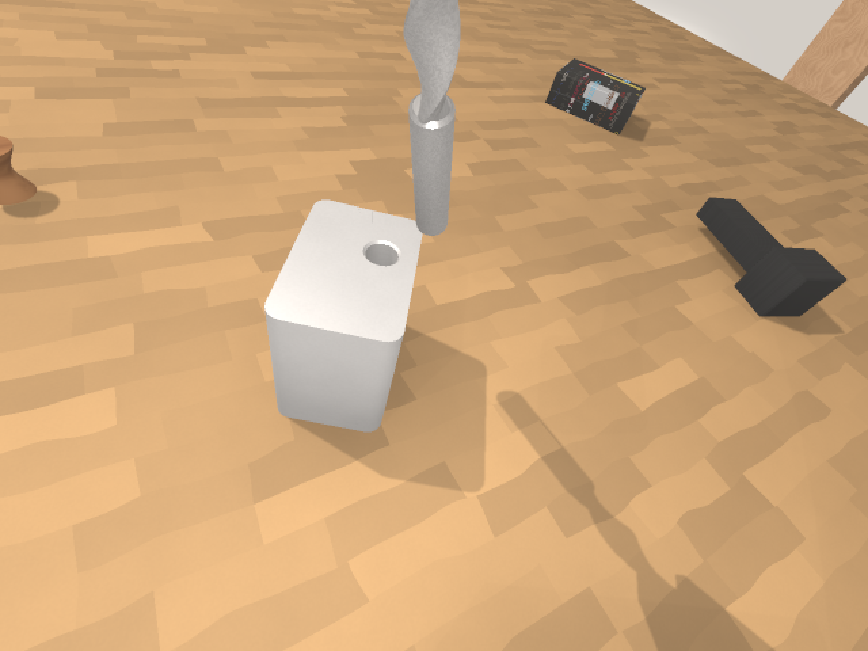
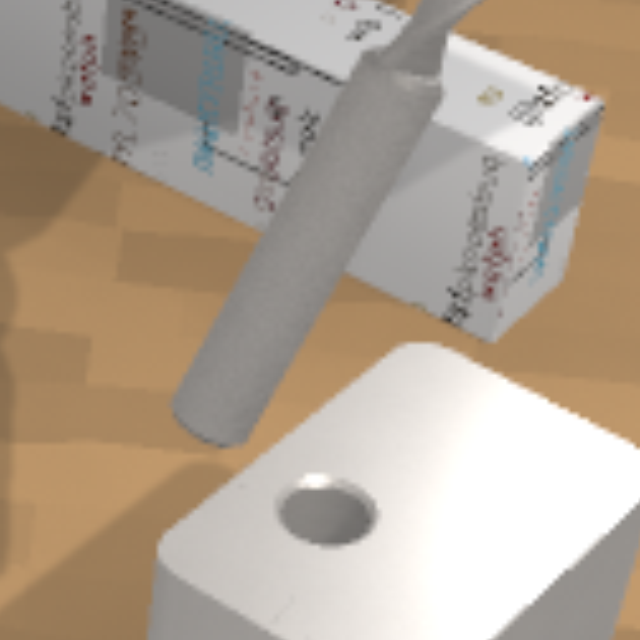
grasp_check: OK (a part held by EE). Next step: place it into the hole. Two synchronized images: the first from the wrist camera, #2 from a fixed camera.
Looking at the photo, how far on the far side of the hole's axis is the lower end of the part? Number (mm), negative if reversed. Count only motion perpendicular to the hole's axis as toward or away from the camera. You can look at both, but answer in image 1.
8
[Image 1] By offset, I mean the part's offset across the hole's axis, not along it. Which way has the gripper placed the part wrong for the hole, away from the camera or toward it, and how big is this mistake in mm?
Away from the camera, 8 mm.
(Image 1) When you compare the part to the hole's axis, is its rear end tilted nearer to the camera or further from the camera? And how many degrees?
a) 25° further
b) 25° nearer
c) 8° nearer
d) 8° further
b
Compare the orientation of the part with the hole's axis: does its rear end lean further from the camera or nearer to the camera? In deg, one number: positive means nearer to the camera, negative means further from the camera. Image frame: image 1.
25
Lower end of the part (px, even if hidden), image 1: (431, 223)
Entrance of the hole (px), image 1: (382, 252)
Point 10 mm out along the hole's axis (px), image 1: (386, 228)
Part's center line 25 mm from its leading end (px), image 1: (431, 175)
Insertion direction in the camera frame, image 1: [-0.21, 0.63, 0.75]
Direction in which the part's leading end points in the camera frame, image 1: [0.00, 0.28, 0.96]
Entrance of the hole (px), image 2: (325, 510)
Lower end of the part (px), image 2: (204, 427)
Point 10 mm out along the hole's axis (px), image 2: (336, 449)
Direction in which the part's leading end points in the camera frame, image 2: [-0.41, 0.75, 0.52]
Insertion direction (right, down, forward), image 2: [-0.02, 0.67, 0.74]
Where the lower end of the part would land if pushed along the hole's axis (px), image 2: (197, 490)
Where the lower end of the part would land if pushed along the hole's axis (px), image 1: (425, 247)
